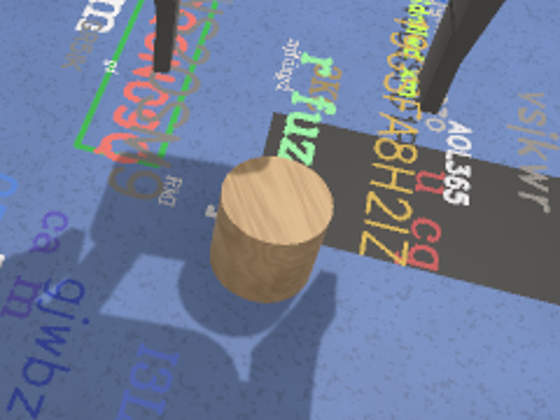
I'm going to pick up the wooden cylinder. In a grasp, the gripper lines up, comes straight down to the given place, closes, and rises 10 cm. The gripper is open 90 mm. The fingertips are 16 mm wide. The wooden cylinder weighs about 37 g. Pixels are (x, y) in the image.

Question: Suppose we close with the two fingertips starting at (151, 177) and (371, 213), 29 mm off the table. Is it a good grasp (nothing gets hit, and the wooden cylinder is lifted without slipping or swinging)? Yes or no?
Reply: Yes
